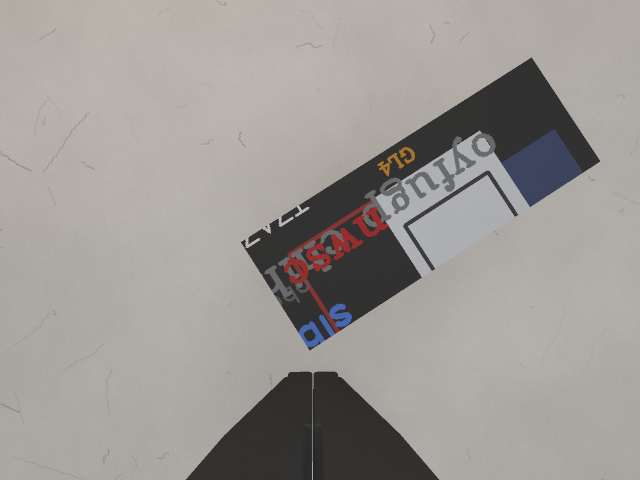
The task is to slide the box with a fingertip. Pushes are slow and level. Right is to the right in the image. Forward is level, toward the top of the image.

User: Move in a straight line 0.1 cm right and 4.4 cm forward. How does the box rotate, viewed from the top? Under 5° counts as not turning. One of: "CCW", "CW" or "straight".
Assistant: CW

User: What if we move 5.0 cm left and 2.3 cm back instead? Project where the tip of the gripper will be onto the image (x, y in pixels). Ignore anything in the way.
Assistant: (156, 471)
